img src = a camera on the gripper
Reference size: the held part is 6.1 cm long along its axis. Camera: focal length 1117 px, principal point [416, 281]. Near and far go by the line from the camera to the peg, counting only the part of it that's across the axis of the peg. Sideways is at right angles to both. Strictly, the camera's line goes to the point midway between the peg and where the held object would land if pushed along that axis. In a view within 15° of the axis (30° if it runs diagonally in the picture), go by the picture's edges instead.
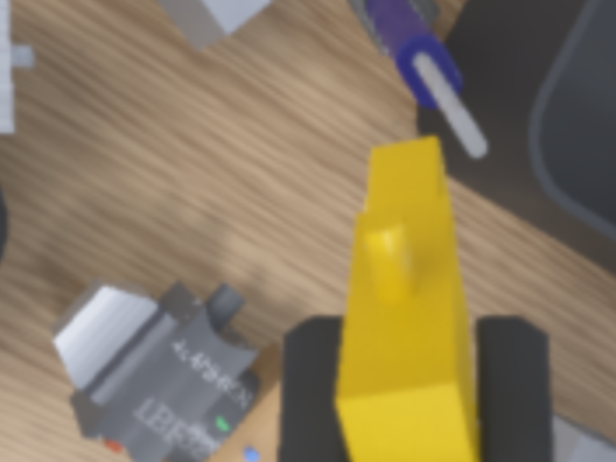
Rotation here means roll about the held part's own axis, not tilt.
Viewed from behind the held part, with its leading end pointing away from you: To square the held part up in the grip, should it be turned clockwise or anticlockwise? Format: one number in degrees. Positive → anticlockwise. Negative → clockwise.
-11
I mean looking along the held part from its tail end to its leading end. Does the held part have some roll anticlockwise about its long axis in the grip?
yes
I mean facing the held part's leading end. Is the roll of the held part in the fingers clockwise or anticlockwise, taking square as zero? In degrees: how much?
11° clockwise
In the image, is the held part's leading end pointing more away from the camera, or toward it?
away
